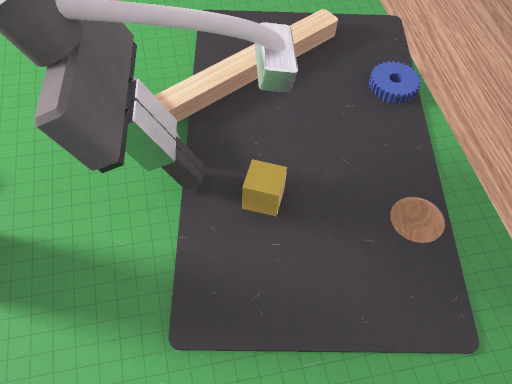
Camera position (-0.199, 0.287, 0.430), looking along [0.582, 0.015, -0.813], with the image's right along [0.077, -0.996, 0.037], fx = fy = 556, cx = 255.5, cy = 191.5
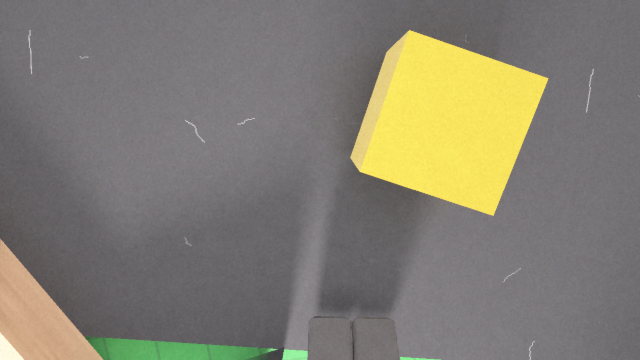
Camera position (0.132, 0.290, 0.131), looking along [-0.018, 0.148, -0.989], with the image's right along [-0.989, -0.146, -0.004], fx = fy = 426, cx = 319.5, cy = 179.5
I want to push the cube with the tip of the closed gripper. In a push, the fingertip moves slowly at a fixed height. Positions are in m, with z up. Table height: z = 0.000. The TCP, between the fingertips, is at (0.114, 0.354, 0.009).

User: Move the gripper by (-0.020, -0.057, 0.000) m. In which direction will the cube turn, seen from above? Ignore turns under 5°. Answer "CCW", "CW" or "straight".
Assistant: CCW

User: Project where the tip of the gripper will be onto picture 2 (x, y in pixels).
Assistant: (449, 161)
